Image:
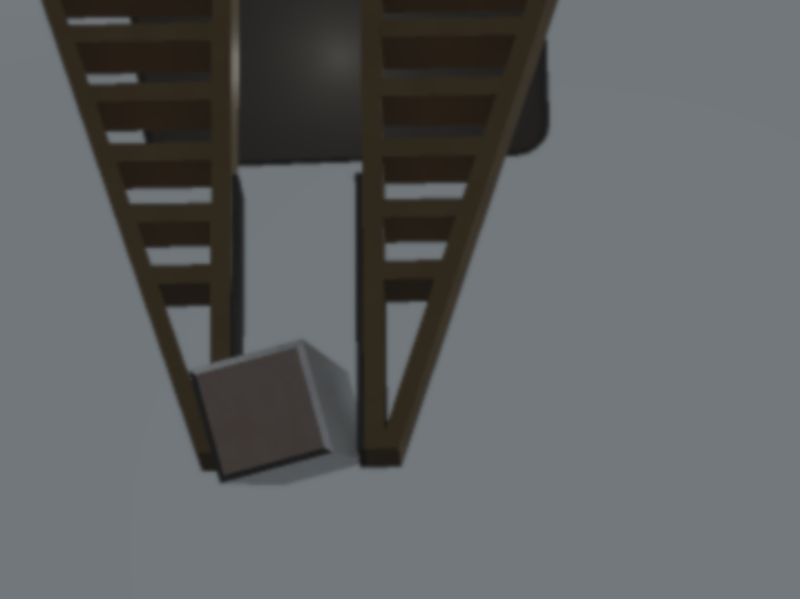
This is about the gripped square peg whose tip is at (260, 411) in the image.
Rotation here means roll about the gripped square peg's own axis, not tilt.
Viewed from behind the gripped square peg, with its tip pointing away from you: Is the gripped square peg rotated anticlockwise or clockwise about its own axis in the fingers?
Clockwise

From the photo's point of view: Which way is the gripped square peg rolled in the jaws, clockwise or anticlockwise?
Anticlockwise

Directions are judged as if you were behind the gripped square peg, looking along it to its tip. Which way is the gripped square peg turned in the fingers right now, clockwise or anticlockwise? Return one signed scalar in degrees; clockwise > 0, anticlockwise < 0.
14
